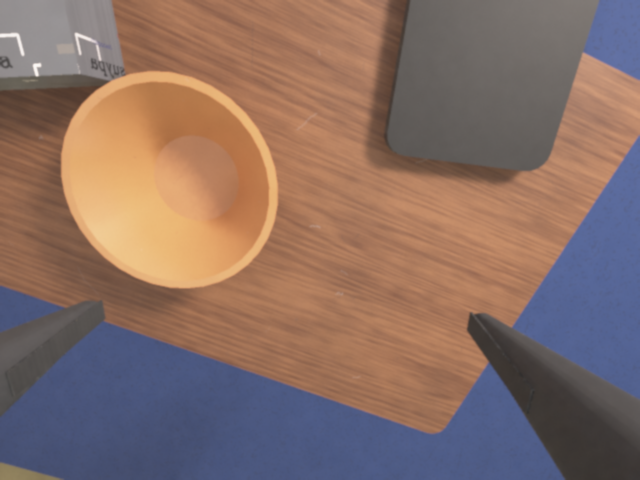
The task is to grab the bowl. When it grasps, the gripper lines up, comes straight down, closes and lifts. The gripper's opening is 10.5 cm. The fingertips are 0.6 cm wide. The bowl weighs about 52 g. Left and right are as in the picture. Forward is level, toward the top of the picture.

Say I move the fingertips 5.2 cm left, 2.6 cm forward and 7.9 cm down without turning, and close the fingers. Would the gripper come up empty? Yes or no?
No
